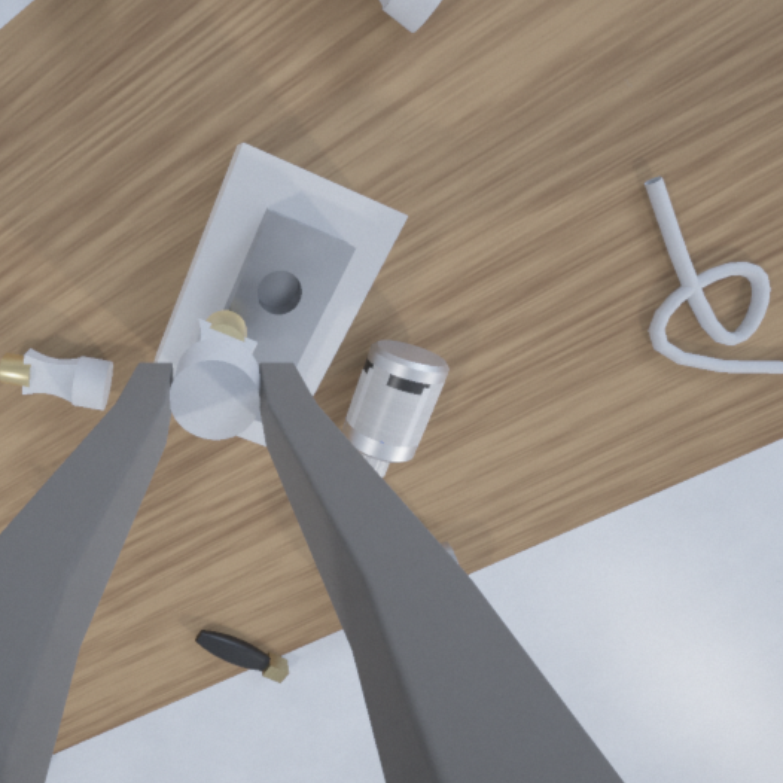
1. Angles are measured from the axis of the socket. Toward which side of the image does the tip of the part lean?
Right

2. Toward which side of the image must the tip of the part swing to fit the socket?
Left

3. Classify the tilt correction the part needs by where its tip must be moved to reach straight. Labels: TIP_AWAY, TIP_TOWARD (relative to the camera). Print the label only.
TIP_AWAY

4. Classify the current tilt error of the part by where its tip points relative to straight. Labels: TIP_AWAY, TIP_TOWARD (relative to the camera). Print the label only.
TIP_TOWARD

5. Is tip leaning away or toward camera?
toward

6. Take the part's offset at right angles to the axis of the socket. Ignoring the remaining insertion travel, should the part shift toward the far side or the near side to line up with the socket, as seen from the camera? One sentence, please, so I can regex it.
It should shift toward the near side.

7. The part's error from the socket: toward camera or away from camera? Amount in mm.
Away from camera, 7 mm.

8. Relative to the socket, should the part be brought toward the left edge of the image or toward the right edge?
It should be brought toward the right edge.
